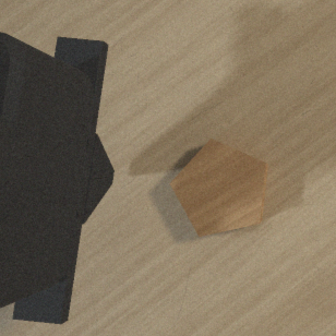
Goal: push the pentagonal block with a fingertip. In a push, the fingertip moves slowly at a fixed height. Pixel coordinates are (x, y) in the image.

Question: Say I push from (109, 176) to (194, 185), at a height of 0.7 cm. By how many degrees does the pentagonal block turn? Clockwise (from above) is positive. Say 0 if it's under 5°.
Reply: 0

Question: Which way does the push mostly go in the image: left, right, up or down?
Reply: right
